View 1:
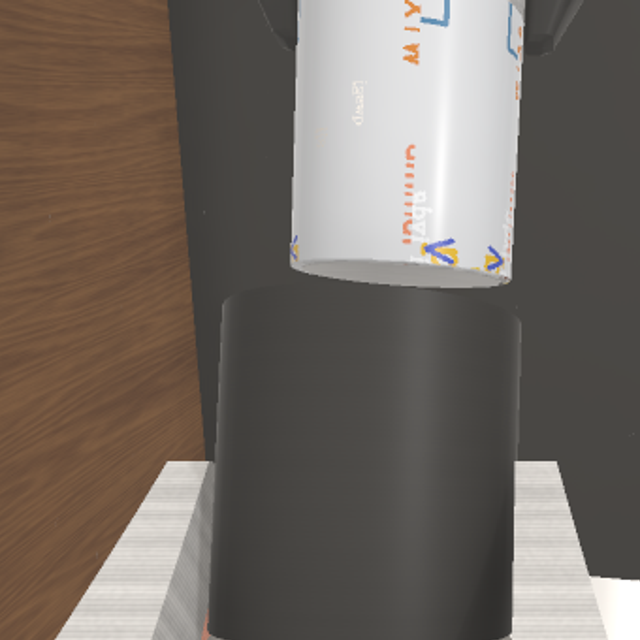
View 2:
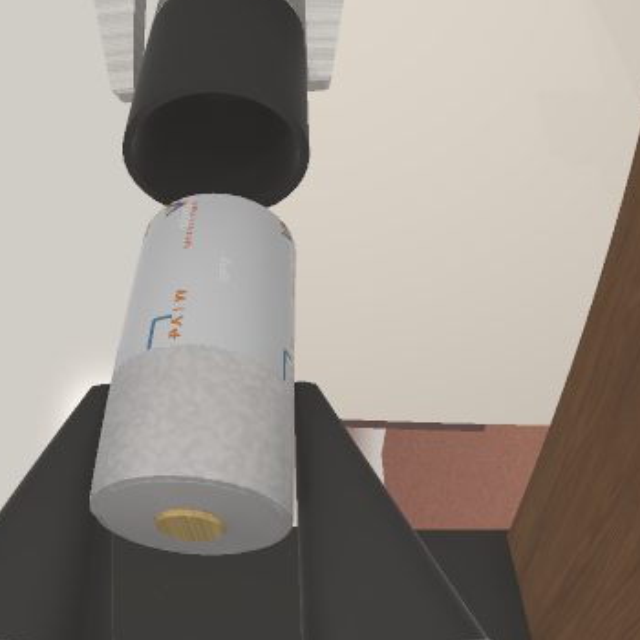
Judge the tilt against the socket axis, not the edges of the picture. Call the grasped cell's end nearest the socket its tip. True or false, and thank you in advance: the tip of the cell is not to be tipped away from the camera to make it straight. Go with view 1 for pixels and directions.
True

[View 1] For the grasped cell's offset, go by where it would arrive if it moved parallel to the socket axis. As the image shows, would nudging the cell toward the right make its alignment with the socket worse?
Yes

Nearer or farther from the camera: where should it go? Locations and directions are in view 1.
nearer

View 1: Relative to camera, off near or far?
Far

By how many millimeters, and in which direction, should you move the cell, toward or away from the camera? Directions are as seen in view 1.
17.6 mm toward the camera
